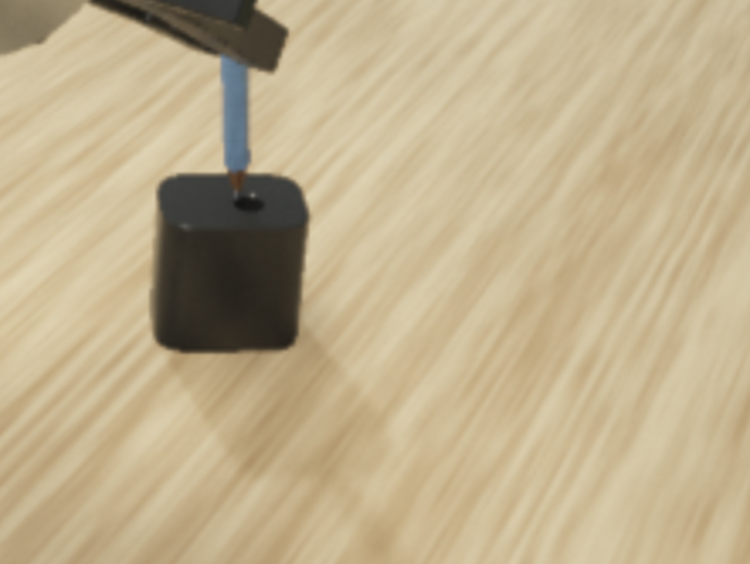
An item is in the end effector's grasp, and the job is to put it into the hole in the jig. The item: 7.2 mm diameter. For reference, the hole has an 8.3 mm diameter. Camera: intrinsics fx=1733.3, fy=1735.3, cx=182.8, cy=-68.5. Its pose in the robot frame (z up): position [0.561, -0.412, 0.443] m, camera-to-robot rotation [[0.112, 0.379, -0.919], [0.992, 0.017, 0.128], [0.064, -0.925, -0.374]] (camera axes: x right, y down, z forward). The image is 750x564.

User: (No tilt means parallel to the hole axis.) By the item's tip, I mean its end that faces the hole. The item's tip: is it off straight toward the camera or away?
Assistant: Away, by 4°.
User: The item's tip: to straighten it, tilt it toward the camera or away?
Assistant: Toward, by 4°.
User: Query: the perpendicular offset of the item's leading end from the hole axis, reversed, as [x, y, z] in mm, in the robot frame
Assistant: [2.1, 2.8, 0.0]
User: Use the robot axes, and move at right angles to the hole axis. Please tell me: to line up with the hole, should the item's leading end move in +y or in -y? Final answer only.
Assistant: +y
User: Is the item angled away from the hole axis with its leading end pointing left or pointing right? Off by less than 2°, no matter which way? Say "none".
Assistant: Right
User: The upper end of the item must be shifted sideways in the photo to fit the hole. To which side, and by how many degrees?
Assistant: Right, 5°
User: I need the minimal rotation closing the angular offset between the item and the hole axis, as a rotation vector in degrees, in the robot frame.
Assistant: [-6, -3, 0]
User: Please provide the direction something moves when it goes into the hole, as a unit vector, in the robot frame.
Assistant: [0.00, 0.00, -1.00]
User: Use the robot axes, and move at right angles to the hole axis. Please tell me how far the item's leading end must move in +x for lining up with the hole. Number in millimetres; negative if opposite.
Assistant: 2.1
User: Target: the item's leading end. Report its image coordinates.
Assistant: (238, 198)
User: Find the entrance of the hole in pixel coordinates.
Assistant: (249, 203)
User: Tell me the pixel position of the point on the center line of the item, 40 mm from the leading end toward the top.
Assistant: (234, 70)
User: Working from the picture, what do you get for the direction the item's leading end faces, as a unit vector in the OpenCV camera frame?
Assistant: [0.03, 0.90, 0.43]
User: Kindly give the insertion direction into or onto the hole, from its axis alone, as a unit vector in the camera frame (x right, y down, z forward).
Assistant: [-0.06, 0.93, 0.37]
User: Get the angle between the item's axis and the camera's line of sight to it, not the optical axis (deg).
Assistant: 55°
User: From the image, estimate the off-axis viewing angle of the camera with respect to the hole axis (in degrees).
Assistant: 59°
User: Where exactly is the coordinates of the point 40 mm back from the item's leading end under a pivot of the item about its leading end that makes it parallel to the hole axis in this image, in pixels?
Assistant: (249, 66)
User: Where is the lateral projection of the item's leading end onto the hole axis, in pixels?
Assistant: (249, 202)
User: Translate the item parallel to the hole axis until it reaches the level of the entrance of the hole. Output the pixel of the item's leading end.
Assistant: (237, 199)
